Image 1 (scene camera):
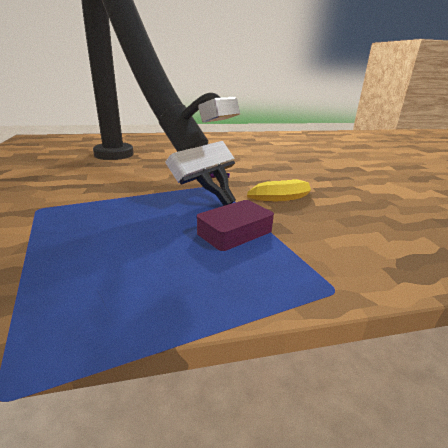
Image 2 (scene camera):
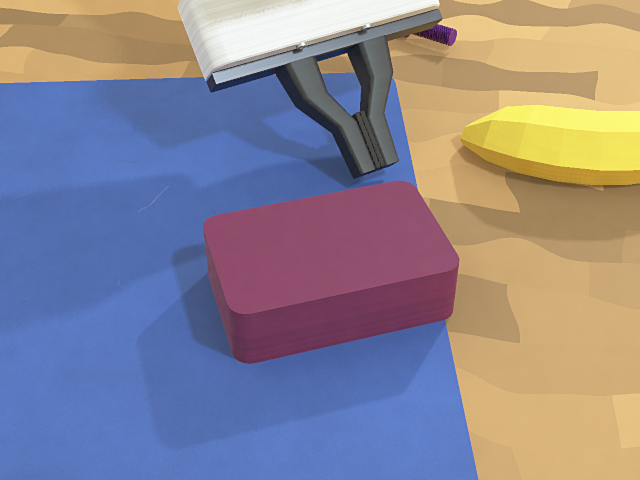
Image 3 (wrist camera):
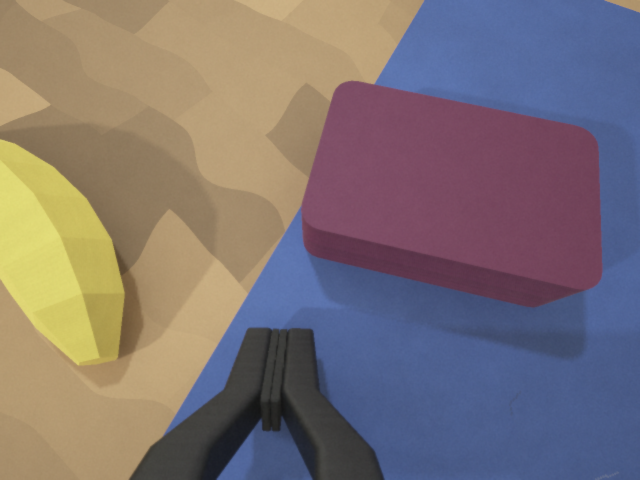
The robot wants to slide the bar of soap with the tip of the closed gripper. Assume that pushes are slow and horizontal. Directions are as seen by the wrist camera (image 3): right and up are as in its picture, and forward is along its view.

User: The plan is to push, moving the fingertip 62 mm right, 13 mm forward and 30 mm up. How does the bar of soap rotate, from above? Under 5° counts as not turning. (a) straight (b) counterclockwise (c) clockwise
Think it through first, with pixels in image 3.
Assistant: The push goes from (280, 342) to (460, 246).
In image 3, it goes mostly right.
The center of mass is at (442, 193). Projected to the push's height, it's at (438, 200).
The push's line passes below the center of mass.
Pushing right, below the center of mass, turns it counterclockwise.
Answer: b

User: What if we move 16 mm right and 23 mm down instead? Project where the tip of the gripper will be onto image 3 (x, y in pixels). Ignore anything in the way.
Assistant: (331, 416)

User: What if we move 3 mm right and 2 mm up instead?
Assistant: (291, 335)
